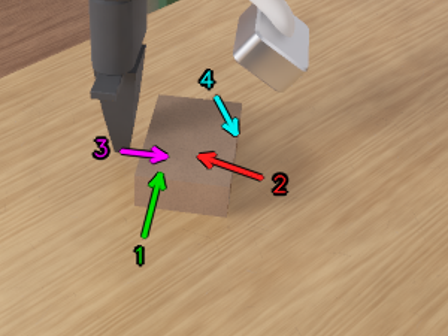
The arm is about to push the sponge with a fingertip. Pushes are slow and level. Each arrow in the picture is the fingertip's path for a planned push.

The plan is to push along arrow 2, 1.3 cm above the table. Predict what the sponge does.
It slides along with almost no turn.
